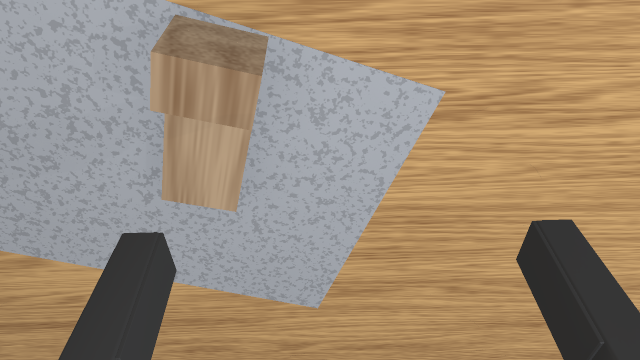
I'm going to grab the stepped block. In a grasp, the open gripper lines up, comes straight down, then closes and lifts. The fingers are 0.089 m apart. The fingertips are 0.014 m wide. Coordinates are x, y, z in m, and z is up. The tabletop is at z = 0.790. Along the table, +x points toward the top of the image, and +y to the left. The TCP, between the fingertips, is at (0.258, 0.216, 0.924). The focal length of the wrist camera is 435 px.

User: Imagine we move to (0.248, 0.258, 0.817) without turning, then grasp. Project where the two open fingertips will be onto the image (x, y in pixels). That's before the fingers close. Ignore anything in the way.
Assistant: (137, 86) and (334, 81)

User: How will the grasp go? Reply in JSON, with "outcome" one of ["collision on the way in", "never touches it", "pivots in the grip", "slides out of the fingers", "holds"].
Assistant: {"outcome": "holds"}

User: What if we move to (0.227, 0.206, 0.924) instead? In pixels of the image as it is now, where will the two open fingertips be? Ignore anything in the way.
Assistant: (228, 319) and (526, 309)
